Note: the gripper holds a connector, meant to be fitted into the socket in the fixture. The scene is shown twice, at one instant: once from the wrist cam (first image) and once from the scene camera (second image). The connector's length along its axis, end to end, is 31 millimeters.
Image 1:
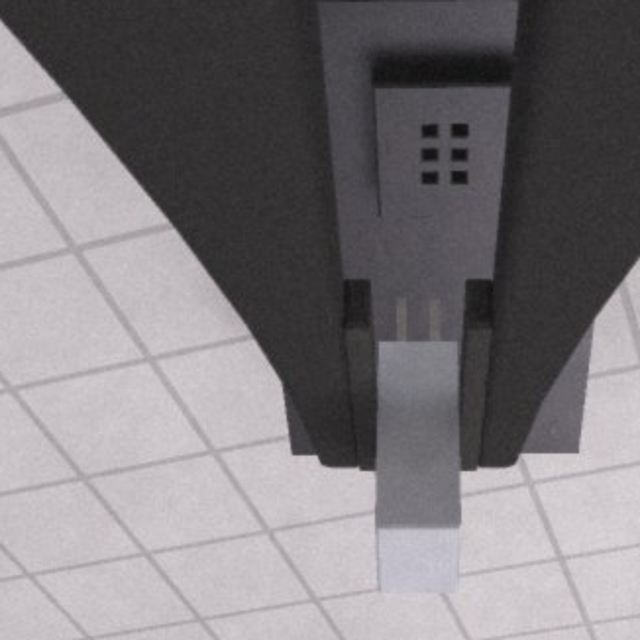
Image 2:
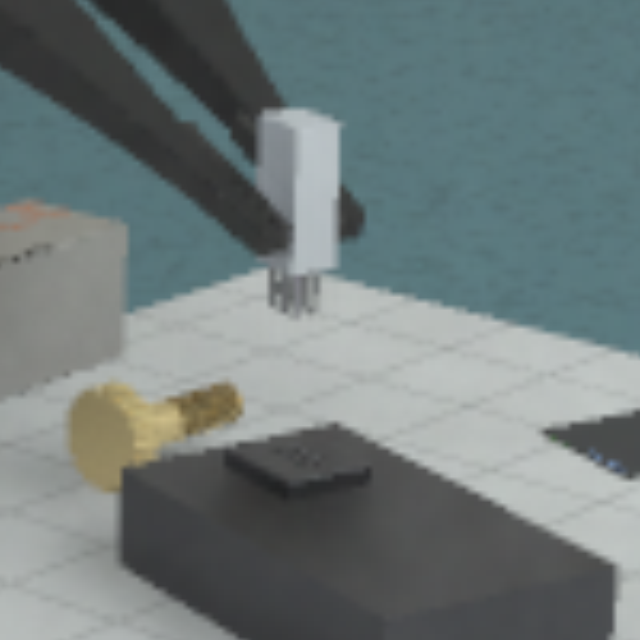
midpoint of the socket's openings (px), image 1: (444, 154)
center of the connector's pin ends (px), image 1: (418, 324)
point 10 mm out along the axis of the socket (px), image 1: (445, 213)
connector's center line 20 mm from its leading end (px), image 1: (418, 471)
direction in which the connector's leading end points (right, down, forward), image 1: [0.00, -0.81, 0.59]
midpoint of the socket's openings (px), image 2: (297, 456)
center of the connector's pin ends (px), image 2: (292, 310)
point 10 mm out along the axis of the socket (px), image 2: (299, 398)
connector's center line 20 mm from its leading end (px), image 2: (297, 187)
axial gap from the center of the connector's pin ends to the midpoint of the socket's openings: 26 mm
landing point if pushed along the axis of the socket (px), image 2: (286, 462)
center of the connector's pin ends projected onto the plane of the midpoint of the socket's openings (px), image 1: (418, 165)
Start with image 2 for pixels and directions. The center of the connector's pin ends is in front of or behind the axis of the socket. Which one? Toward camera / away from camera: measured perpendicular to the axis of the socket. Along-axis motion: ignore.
in front
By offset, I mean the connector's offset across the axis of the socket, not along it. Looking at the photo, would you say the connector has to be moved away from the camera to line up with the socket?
Yes
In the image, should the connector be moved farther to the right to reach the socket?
Yes
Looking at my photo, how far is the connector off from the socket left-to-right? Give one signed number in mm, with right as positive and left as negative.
-2 mm
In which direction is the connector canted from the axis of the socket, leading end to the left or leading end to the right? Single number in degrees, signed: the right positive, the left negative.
0.0
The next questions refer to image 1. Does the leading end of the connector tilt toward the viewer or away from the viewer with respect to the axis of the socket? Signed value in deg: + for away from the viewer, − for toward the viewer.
0.0
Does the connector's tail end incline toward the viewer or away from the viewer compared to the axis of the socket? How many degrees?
0.0°
